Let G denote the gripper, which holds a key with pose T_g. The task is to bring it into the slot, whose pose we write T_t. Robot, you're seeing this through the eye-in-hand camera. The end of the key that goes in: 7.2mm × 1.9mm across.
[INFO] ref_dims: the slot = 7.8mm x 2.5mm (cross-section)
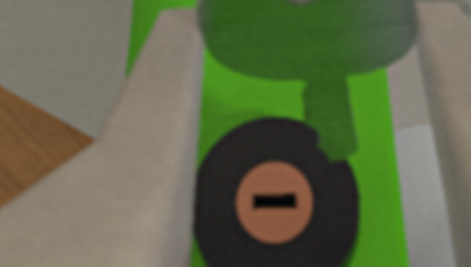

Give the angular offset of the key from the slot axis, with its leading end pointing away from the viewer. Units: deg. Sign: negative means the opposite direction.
-0.6
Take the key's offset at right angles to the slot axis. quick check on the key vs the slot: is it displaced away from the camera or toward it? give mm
toward the camera, 1 mm
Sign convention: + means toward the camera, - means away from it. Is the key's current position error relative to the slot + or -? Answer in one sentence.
The error is +.
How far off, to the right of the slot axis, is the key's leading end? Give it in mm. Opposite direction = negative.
11
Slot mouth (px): (274, 201)
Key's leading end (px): (336, 154)
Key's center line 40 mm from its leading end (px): (309, 27)
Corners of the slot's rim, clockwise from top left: (252, 194), (296, 193), (297, 208), (252, 209)
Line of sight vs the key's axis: 22.1 degrees
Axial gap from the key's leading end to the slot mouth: 22 mm
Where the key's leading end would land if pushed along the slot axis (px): (337, 204)
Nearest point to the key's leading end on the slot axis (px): (266, 151)
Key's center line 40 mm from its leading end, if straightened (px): (331, 27)
